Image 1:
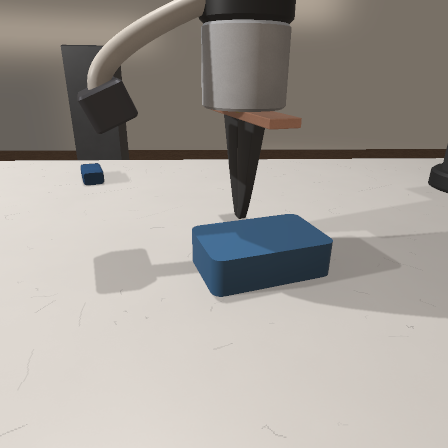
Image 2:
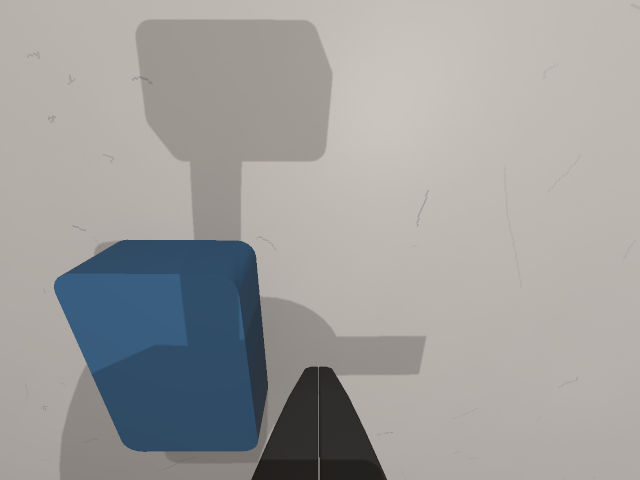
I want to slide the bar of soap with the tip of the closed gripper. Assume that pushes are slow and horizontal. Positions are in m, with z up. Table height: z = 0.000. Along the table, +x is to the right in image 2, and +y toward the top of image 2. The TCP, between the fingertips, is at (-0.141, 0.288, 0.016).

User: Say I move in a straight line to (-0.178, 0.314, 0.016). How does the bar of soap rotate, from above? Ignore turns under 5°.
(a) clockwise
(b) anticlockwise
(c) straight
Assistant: b
